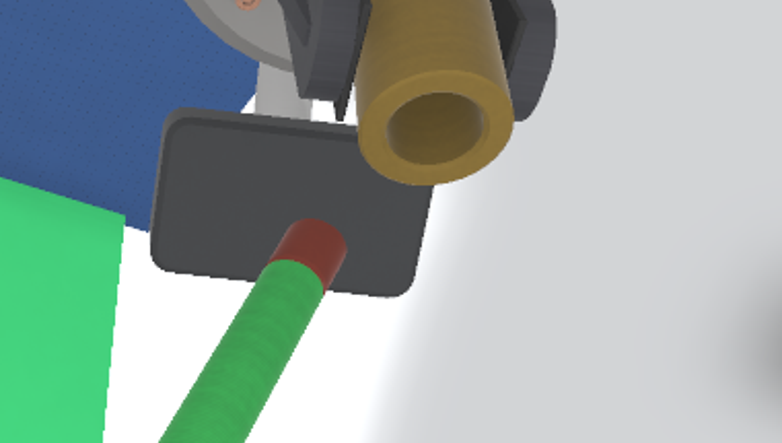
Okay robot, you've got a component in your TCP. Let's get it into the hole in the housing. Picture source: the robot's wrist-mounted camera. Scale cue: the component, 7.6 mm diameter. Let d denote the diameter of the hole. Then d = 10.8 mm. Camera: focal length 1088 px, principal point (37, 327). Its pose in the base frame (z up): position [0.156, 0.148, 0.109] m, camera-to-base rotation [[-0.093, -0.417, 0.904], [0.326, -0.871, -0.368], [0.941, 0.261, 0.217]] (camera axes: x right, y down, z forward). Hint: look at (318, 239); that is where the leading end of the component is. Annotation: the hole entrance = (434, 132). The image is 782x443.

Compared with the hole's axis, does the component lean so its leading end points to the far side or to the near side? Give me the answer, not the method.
Far side

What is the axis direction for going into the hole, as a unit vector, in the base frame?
[0.88, 0.48, 0.07]

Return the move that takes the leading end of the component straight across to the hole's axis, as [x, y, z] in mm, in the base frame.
[-7.8, 13.4, 6.3]

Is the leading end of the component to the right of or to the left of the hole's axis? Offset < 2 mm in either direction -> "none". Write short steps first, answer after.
Leading end at (318, 239), hole at (434, 132)
Gap along the axis ≈ 6.8 mm
Pushed straight in, it lands at (317, 201)
Its miss has a component of 122.6 px left
Scale that way ≈ 8.62 px/mm
Offset = 122.6 / 8.62 = 14.2 mm
Final answer: Left

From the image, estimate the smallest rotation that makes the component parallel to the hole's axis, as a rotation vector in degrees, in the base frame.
[-10, 19, -3]

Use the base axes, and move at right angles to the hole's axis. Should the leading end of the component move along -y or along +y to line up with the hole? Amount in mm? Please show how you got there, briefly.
Move right ≈ 14.2 mm, along [-0.33, 0.49, 0.81]
Move to the far side ≈ -8.9 mm, along [0.35, -0.73, 0.59]
y: 14.2 × 0.49 + -8.9 × -0.73 = 13.5 mm
Final answer: +y, 13.5 mm

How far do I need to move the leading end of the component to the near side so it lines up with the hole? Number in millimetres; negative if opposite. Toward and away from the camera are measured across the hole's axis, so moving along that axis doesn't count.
8.9

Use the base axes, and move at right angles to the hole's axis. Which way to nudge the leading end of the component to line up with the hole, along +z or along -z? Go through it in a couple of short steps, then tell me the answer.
Move right ≈ 14.2 mm, along [-0.33, 0.49, 0.81]
Move to the far side ≈ -8.9 mm, along [0.35, -0.73, 0.59]
z: 14.2 × 0.81 + -8.9 × 0.59 = 6.3 mm
Final answer: +z

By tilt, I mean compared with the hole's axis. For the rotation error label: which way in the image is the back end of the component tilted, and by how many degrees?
Left, 19°

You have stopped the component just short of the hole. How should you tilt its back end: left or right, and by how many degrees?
Right, 19°
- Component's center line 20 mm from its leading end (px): (259, 342)
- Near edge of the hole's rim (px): (433, 96)
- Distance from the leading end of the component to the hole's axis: 16.8 mm
